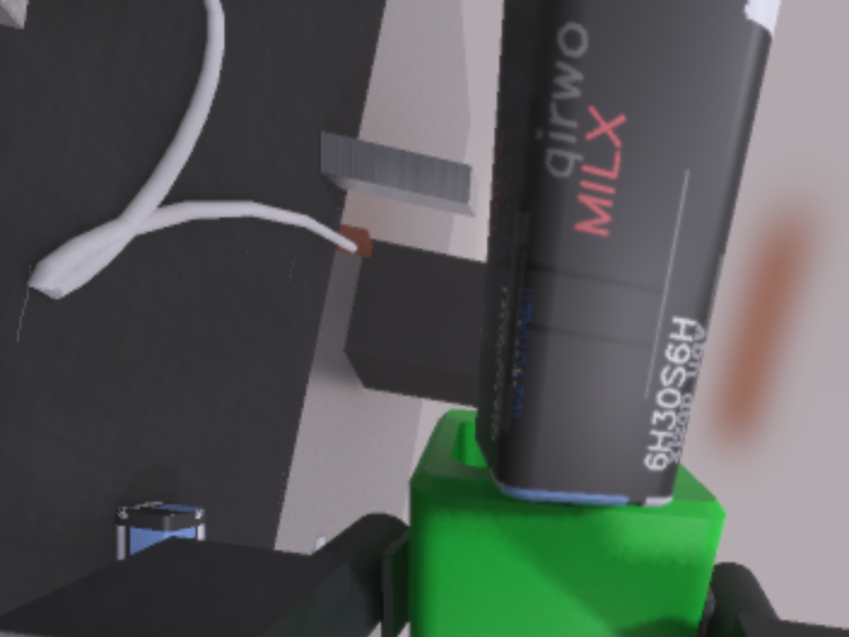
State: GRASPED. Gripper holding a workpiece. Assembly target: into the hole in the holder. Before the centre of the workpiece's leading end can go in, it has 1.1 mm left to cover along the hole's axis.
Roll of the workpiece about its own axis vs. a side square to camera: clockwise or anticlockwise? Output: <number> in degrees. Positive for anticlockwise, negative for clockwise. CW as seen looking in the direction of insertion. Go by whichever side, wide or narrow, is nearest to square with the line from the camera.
16
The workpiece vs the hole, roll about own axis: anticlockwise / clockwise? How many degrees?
8 degrees anticlockwise
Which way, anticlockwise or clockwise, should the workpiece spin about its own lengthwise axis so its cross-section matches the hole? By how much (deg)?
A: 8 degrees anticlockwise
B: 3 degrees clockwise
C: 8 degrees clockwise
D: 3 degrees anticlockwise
C
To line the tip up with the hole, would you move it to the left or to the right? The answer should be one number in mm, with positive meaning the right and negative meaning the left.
-4.7
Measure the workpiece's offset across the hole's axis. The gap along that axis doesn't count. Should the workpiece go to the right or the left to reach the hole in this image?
The left
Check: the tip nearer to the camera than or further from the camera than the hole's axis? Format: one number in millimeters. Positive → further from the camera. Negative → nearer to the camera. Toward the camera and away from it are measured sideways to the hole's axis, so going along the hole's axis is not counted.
-15.1
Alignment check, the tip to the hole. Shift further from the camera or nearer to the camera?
Further
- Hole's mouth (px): [532, 446]
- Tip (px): [564, 469]
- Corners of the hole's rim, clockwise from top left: [461, 418], [591, 433], [622, 481], [447, 463]
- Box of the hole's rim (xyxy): [447, 418, 622, 481]
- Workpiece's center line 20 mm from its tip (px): [588, 294]
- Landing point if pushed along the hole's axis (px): [563, 478]
